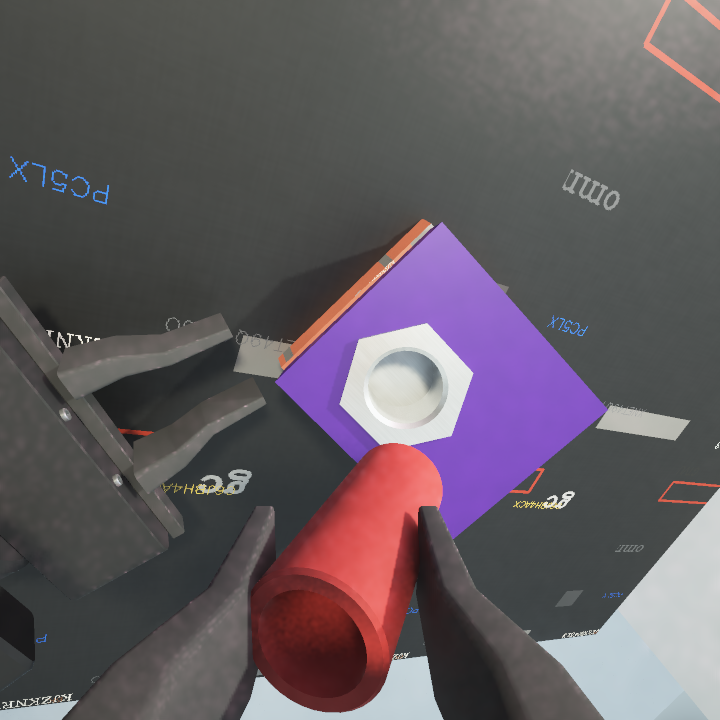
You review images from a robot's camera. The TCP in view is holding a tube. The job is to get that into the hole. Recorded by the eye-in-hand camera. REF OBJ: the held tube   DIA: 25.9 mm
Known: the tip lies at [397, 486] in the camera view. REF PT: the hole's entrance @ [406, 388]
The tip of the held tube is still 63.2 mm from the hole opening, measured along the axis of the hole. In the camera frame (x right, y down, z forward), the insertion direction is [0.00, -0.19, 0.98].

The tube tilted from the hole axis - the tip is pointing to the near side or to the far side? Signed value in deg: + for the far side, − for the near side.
6
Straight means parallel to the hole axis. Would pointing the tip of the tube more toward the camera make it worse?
No
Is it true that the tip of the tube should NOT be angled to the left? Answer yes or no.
no
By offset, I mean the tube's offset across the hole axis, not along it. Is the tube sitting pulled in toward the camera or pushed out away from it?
Pushed out away from the camera, 9.9 mm.
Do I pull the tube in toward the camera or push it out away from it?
Pull it in toward the camera, 9.9 mm.
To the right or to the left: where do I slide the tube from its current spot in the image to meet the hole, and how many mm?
To the right, 11.4 mm
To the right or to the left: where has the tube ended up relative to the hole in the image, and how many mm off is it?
To the left, 11.4 mm
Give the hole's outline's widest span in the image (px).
76
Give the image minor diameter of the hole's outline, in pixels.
73
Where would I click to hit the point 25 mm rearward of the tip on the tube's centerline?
[373, 529]
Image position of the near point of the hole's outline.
[396, 352]
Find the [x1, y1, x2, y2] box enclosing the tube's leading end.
[355, 443, 442, 528]
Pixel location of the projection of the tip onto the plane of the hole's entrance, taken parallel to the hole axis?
[385, 417]
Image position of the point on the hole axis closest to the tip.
[427, 444]
